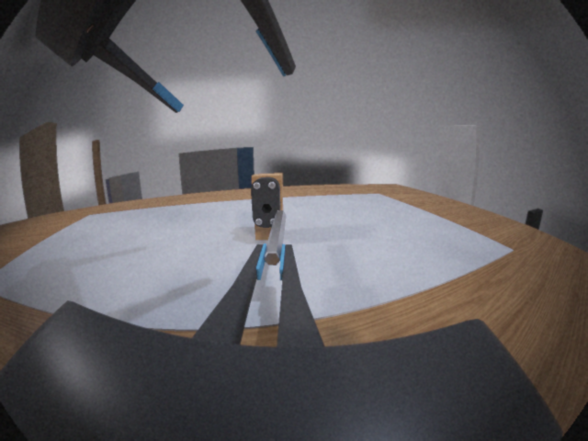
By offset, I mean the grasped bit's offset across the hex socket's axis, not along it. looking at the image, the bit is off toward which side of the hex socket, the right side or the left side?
the right side
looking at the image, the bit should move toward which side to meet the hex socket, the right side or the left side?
the left side
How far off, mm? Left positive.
-12.6 mm
